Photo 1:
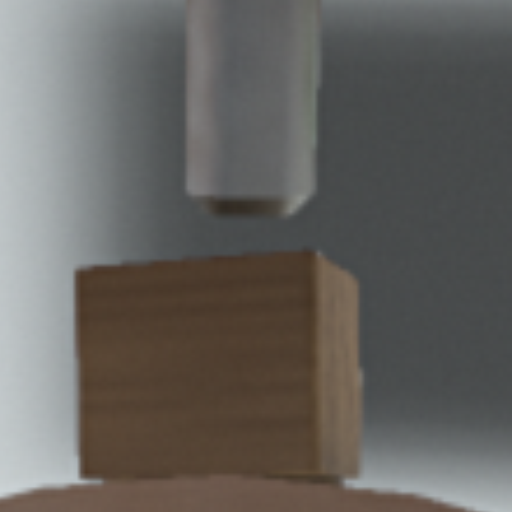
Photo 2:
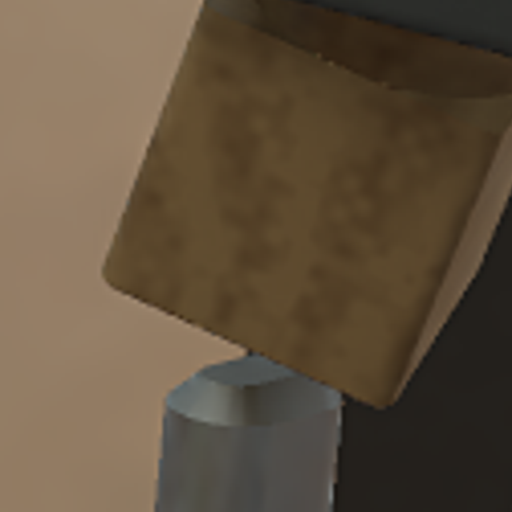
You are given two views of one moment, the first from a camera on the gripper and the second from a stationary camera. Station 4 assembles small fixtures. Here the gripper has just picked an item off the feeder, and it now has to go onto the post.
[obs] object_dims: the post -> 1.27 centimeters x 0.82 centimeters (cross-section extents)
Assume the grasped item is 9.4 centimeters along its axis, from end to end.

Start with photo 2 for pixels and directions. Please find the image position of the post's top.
[257, 369]

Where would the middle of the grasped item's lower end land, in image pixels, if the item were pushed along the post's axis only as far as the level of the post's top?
[282, 360]

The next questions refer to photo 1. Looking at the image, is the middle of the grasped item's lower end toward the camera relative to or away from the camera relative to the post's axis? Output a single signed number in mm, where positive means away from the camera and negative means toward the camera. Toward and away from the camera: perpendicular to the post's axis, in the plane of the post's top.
0

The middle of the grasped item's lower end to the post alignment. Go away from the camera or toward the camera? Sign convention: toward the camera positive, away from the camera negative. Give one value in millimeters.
0

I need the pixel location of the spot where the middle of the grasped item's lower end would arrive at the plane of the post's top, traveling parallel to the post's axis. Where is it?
[221, 213]

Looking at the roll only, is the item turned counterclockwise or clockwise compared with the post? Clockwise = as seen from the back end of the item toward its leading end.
counterclockwise

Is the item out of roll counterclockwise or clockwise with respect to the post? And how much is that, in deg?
counterclockwise, 28°

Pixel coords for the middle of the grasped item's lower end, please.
[220, 274]

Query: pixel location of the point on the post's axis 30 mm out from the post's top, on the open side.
[241, 507]

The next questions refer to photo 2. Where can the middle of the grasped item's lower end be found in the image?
[291, 273]

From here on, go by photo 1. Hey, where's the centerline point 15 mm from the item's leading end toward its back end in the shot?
[222, 426]

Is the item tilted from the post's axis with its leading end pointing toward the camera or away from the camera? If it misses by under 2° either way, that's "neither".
away

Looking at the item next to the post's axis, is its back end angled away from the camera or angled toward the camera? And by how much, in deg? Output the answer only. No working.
toward, 17°

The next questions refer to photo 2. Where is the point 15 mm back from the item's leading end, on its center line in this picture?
[371, 73]

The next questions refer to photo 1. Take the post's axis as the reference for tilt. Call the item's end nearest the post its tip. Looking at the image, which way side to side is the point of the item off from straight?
Left

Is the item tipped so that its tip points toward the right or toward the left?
Its tip points toward the left.

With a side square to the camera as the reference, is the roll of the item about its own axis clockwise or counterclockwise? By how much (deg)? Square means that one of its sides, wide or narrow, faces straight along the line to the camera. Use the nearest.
counterclockwise, 17°

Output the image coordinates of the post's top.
[248, 213]

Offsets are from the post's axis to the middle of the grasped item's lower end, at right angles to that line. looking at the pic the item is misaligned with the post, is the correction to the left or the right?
to the right

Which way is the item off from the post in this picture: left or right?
left
